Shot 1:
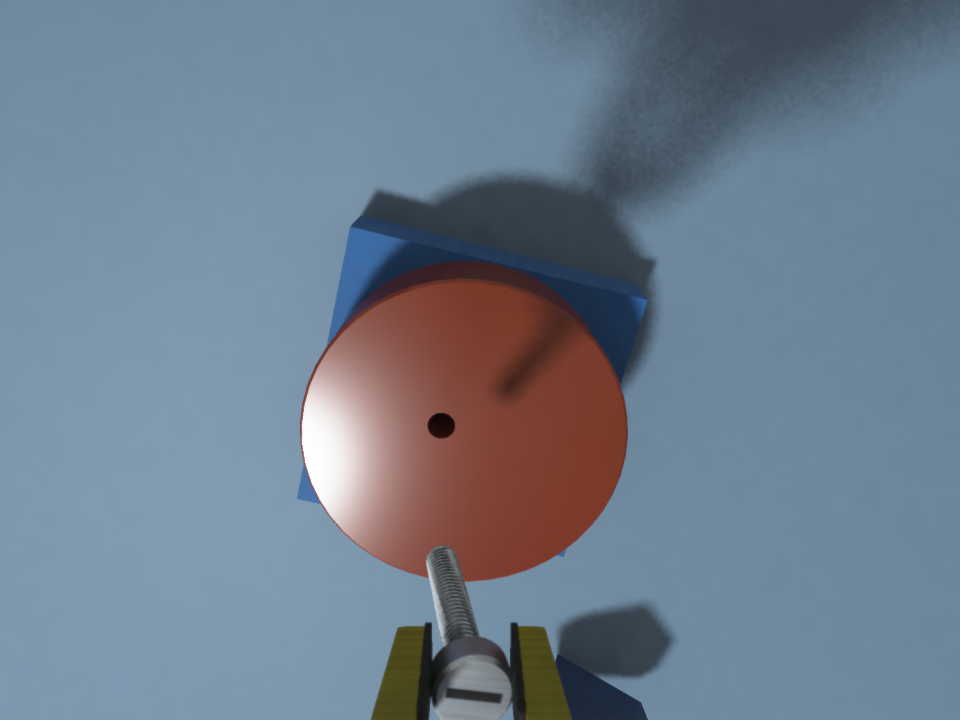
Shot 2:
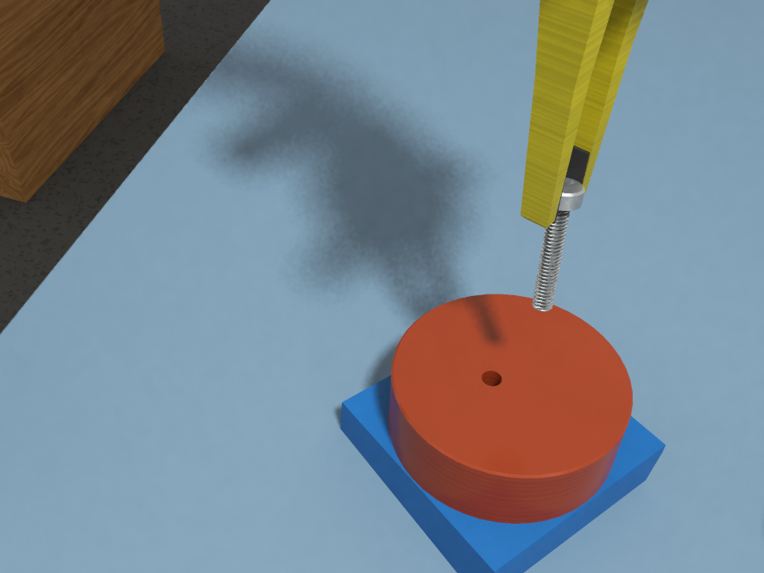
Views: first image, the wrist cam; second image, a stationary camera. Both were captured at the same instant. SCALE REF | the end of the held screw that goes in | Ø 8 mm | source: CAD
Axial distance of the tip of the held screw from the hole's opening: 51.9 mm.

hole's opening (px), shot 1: (441, 425)
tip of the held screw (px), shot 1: (441, 559)
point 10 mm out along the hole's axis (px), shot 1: (440, 438)
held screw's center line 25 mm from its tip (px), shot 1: (454, 613)
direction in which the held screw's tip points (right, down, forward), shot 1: [-0.15, -0.18, 0.97]
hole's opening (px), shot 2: (491, 378)
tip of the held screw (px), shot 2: (542, 306)
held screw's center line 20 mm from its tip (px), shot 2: (549, 262)
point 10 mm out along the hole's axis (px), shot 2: (494, 363)
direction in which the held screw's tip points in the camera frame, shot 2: [-0.05, 0.84, 0.53]
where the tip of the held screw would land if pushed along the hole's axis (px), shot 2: (522, 392)
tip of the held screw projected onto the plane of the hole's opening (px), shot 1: (447, 467)
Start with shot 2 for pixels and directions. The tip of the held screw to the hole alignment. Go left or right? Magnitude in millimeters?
14.0 mm left
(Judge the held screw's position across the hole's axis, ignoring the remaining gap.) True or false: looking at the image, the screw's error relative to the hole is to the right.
True
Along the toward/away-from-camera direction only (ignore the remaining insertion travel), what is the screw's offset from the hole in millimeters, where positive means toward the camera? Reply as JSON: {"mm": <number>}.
{"mm": 4.2}
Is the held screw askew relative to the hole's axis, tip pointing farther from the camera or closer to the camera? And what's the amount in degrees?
10.5 degrees closer
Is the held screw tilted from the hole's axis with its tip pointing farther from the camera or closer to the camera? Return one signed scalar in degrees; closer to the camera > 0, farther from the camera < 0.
+10.5
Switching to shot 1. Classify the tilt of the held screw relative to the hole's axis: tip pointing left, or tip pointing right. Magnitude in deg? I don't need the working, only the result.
8.2 degrees left
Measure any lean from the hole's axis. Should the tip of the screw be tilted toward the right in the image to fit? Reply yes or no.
yes
